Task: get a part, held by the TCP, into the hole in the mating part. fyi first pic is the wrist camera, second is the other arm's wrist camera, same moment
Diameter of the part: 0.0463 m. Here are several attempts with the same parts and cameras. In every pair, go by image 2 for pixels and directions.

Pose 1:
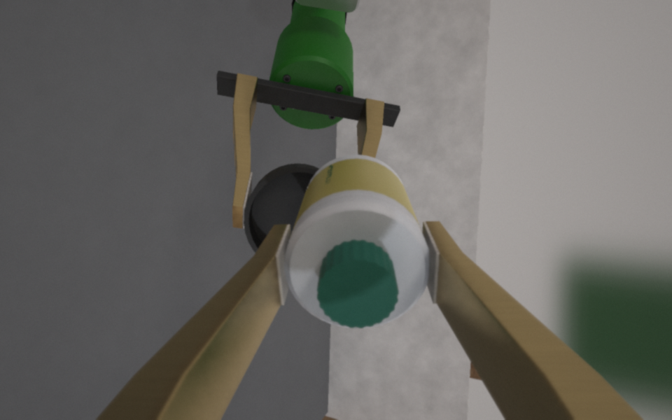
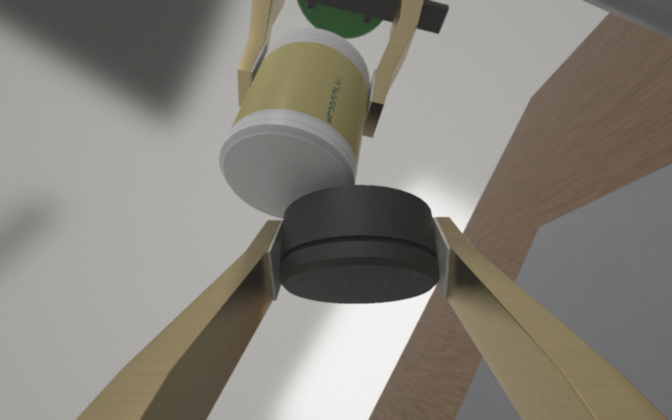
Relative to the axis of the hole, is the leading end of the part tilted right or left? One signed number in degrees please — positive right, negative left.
-8.4

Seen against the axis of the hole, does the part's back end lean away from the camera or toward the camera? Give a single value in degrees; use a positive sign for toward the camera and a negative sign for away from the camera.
-11.3

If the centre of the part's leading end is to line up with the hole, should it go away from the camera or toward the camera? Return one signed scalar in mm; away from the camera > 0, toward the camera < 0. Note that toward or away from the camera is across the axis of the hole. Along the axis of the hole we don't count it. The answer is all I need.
11.8

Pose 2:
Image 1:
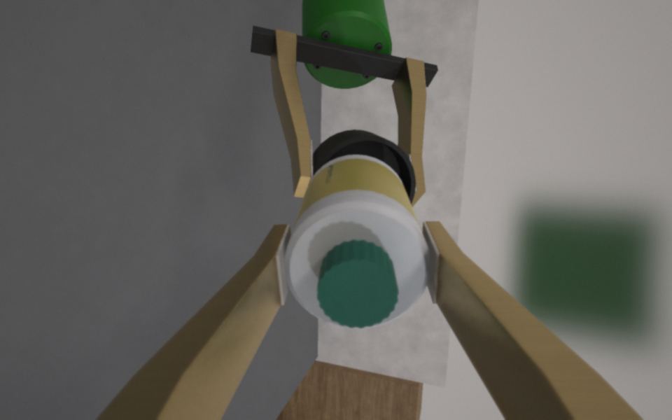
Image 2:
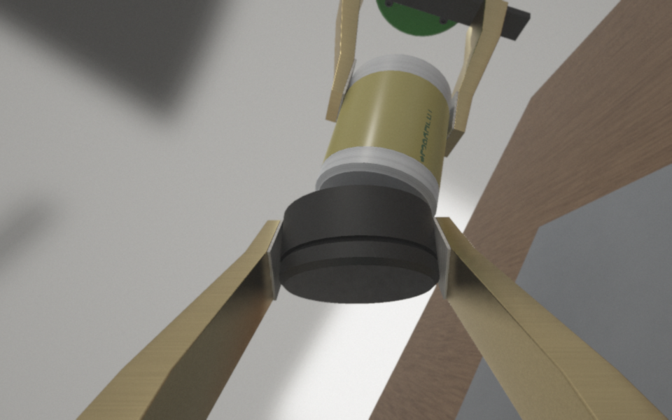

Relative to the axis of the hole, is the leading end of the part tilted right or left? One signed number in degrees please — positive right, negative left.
-13.4

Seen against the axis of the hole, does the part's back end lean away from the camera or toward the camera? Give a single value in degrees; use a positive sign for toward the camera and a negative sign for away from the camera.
-6.0

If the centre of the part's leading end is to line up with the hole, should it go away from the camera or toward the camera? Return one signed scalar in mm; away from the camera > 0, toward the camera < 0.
-4.7
